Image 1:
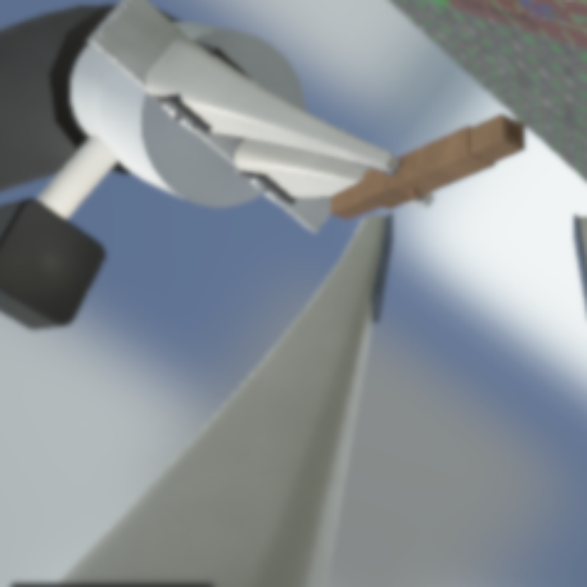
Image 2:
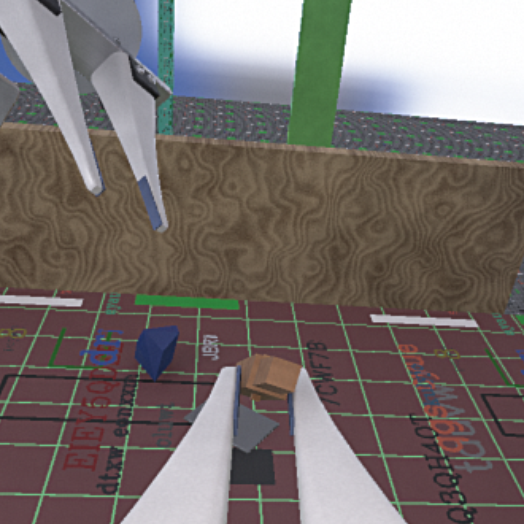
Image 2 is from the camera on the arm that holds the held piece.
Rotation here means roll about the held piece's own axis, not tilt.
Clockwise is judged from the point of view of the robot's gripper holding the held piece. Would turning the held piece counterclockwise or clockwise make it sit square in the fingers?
counterclockwise
